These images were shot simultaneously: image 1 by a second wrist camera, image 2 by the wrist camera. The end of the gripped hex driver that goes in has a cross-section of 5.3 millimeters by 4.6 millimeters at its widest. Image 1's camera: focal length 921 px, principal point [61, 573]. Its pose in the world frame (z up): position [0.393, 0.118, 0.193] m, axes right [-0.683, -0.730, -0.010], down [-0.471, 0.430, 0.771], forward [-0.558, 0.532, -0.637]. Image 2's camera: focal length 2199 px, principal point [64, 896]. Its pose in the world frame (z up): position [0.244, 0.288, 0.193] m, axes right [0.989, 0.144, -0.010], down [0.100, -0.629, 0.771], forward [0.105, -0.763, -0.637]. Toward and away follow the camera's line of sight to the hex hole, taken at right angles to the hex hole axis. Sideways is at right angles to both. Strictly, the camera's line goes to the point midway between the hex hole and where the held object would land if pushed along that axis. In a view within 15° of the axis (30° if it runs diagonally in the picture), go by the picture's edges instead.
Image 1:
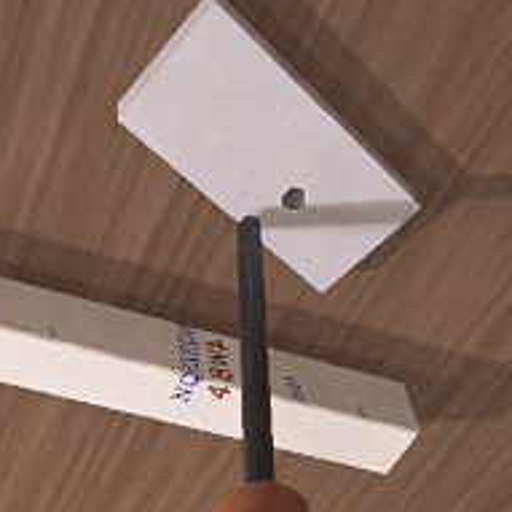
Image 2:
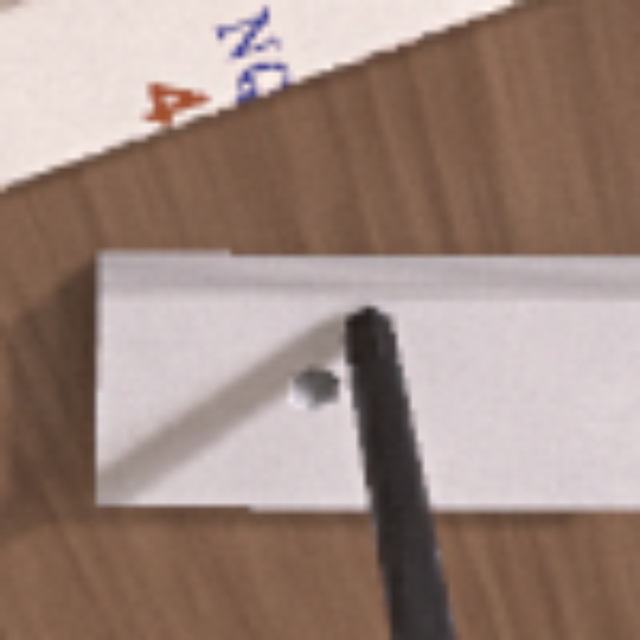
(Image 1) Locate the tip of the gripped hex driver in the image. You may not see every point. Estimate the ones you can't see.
[249, 224]
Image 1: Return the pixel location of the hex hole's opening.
[294, 199]
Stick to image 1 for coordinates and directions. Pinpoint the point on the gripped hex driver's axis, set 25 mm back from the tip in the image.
[252, 302]
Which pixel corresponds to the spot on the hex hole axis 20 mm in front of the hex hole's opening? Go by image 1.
[309, 251]
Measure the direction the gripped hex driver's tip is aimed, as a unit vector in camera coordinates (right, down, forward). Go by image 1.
[0.09, -0.83, 0.56]
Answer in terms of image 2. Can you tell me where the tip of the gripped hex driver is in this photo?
[367, 327]
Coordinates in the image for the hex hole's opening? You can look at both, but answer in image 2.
[313, 389]
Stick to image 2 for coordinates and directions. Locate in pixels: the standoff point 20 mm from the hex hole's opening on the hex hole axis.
[326, 516]
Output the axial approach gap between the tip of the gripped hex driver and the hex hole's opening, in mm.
2
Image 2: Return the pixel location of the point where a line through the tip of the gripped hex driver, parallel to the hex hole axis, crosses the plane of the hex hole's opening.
[365, 314]
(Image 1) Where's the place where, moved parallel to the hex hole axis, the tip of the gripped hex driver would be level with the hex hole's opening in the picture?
[248, 219]
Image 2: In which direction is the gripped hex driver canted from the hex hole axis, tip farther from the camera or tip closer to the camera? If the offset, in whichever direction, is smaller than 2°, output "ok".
farther
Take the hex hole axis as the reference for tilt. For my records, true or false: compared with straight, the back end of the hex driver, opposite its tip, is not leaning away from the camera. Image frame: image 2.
True
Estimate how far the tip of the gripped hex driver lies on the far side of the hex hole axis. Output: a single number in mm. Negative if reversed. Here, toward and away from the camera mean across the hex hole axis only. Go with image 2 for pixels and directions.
-8
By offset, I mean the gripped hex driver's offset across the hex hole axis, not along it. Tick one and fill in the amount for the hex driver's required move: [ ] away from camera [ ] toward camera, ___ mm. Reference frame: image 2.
Away from camera, 8 mm
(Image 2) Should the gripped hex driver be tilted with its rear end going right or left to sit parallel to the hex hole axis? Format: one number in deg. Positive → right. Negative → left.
-1
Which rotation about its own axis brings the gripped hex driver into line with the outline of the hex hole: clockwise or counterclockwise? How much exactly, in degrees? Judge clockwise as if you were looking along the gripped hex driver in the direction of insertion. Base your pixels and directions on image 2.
Hard to tell from this view: somewhere between 7° clockwise and 21° counterclockwise. I'd look again from closer, or from another side.
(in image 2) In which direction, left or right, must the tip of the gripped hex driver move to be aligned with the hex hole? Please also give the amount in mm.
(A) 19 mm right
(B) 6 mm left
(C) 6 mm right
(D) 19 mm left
B
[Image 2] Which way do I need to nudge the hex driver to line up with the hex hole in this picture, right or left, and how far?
Left, 6 mm
